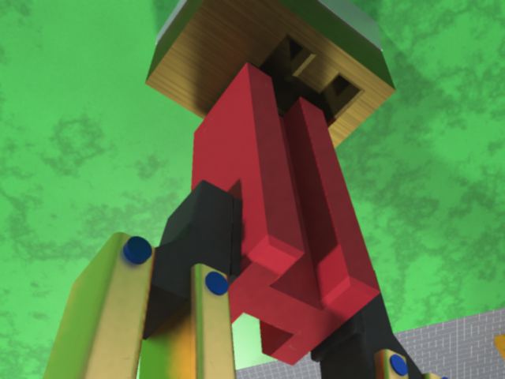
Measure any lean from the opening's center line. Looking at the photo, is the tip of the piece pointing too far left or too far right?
It's pointing too far left.

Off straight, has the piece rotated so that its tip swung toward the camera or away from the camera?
Away from the camera

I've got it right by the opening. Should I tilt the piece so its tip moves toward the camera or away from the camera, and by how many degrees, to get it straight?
Tip toward the camera, 3°

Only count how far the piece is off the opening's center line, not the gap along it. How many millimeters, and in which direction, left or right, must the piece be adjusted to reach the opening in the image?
12.0 mm, right

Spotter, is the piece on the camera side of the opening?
No
